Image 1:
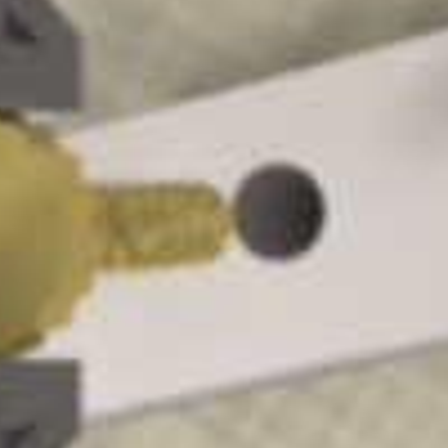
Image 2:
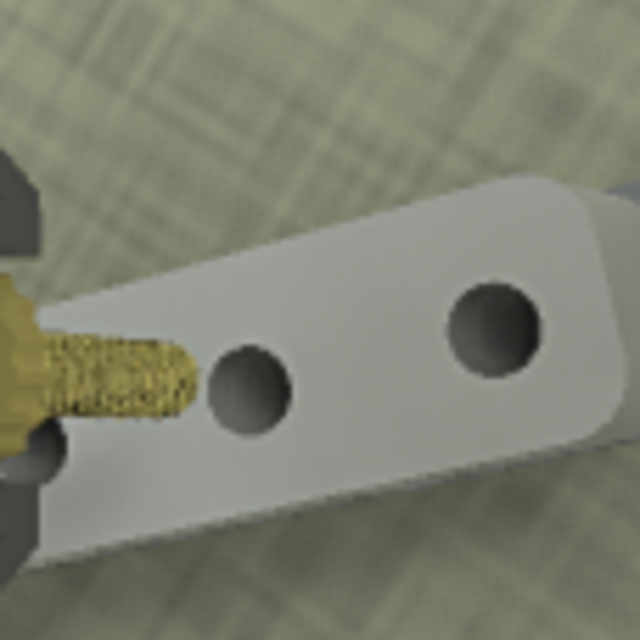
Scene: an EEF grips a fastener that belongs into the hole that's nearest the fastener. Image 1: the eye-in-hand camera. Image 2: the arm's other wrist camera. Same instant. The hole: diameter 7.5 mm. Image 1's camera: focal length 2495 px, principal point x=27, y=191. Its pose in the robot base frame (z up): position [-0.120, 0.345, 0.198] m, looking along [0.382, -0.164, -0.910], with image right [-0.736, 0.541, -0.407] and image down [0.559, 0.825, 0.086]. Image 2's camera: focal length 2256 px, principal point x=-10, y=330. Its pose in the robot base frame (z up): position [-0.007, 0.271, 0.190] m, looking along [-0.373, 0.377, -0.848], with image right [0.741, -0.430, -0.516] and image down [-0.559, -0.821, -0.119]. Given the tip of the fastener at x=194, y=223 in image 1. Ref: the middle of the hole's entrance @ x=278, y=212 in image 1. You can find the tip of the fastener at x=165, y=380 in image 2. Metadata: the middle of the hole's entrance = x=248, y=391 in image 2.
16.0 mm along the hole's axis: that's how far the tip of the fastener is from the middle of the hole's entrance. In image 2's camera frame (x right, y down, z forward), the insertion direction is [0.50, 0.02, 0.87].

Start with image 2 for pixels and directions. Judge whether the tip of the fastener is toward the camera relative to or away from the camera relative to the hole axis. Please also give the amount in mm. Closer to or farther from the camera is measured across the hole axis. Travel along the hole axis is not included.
Toward, 0.2 mm
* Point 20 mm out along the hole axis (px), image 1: x=175, y=209
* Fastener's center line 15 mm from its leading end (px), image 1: x=104, y=228
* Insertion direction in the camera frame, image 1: [0.43, 0.02, 0.90]
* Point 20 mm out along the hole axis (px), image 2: x=139, y=392
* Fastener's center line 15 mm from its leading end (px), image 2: x=72, y=375
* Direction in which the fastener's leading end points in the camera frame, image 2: [0.49, 0.04, 0.87]
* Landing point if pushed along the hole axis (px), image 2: x=251, y=379
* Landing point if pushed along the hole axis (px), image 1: x=275, y=225

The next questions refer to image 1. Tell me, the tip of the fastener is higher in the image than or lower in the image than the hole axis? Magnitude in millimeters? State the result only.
Lower, 0.9 mm

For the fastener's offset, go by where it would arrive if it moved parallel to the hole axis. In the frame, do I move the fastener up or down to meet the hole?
up
